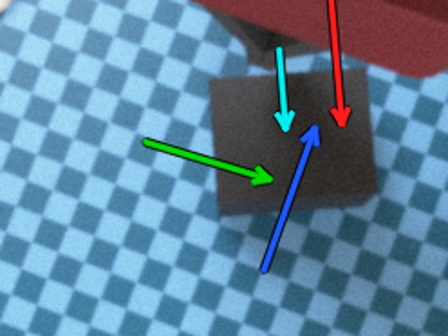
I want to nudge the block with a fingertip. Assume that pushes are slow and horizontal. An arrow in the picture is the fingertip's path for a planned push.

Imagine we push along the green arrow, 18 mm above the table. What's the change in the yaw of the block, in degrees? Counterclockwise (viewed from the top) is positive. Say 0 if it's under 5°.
14
